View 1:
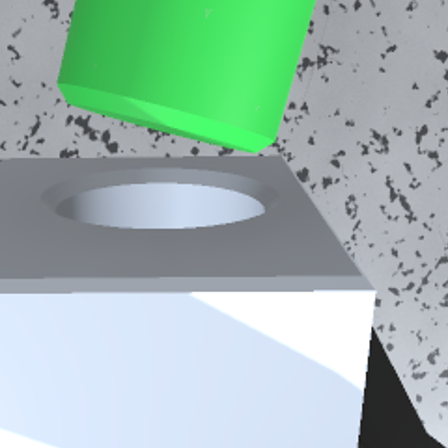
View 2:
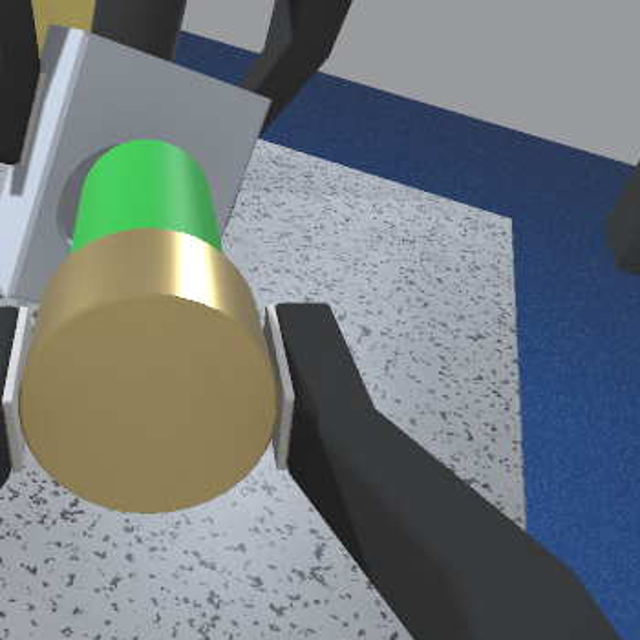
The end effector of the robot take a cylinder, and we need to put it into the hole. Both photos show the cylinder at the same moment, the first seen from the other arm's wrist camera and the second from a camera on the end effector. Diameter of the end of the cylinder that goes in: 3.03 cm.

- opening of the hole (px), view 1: [159, 194]
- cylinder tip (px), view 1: [162, 128]
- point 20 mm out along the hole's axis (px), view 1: [159, 50]
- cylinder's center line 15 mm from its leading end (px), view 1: [191, 13]
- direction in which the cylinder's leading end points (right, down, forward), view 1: [-0.25, 0.94, 0.24]
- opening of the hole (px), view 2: [125, 215]
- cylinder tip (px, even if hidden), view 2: [146, 201]
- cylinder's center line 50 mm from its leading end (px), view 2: [147, 290]
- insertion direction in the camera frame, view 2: [-0.31, -0.38, 0.87]
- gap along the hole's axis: 10.6 mm
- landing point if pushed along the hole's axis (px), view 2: [132, 192]
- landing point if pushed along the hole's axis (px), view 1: [161, 205]
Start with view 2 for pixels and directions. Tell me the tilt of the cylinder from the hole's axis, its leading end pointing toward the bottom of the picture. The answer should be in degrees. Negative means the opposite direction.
-6
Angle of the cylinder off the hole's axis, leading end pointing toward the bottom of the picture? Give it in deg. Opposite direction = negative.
-6
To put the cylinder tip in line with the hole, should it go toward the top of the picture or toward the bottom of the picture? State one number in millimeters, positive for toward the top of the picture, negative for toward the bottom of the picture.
-5.7
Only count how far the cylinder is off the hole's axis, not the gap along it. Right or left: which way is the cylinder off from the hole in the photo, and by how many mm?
Right, 1.8 mm
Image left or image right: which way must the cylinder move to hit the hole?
Image left
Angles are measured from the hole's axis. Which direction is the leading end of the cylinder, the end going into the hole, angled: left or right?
right
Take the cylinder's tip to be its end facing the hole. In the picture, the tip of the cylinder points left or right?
right
